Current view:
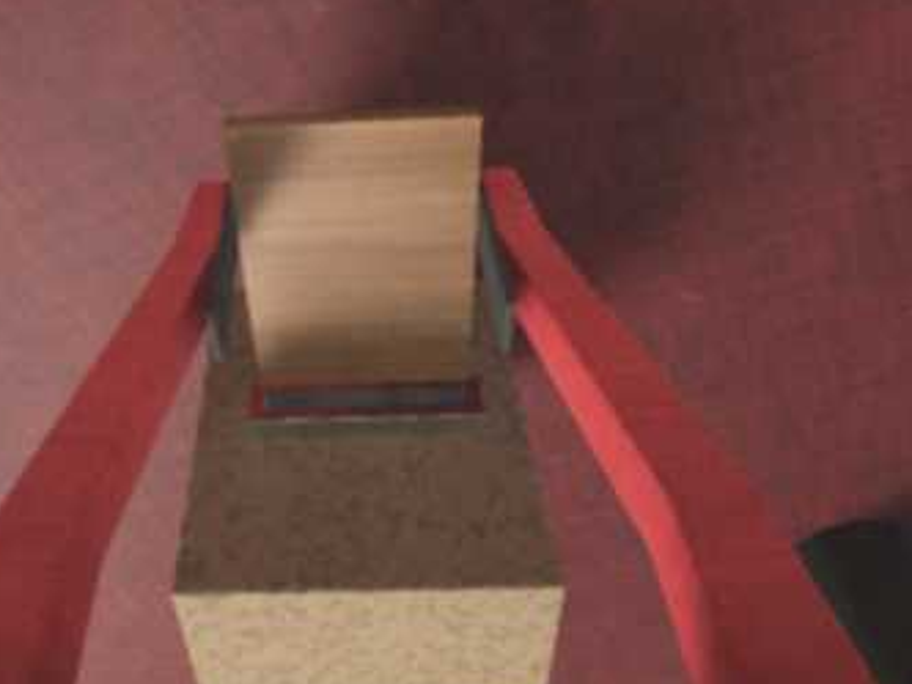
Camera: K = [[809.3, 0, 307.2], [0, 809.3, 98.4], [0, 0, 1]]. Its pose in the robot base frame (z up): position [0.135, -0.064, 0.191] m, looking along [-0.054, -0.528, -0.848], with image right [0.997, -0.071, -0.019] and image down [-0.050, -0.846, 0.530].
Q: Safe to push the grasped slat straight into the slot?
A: Yes. It's lined up and straight, so push it straight in.
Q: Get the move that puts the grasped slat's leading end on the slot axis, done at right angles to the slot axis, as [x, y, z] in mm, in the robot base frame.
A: [0.1, 0.0, -0.1]
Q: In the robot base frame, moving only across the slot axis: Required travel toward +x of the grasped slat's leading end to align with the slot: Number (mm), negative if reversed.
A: 0.1
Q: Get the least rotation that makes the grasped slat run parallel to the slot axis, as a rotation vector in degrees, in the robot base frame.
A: [0, 0, 0]
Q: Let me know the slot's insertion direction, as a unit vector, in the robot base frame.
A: [0.00, -1.00, 0.00]
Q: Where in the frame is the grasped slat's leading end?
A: x=363, y=377
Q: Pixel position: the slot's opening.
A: x=364, y=397
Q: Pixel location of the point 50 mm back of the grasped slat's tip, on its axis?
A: x=355, y=220
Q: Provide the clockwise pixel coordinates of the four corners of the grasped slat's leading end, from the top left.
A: x=262, y=373, x=465, y=367, x=468, y=380, x=261, y=386
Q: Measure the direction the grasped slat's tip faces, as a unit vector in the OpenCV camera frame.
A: [0.07, 0.85, 0.53]
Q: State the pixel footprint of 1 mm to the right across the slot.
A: 4.0
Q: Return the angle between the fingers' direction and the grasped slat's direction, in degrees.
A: 90 degrees
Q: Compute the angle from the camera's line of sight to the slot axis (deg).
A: 38 degrees
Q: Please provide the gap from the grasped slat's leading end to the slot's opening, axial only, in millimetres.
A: 7.9 mm
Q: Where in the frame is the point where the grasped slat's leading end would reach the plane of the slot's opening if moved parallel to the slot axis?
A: x=364, y=398
